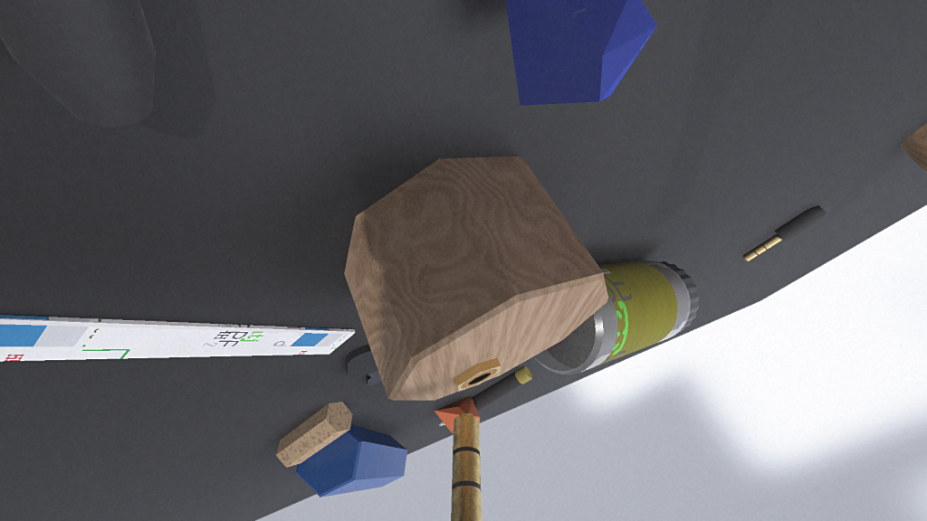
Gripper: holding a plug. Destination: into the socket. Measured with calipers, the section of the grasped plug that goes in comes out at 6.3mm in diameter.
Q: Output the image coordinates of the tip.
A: (466, 418)
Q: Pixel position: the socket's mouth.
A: (479, 378)
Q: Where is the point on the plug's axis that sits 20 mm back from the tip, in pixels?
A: (466, 504)
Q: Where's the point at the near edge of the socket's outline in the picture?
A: (478, 376)
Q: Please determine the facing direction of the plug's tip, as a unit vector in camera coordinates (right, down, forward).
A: [0.00, -0.61, 0.79]
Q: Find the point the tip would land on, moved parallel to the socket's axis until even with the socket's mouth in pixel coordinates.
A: (454, 391)
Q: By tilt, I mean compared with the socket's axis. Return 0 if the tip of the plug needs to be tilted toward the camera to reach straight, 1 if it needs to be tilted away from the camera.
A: 0
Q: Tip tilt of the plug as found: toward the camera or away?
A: As found, the tip is tilted 27° away from the camera.
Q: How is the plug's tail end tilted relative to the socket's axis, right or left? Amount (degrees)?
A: Left, 20 degrees
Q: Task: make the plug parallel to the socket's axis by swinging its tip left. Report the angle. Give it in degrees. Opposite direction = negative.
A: 20
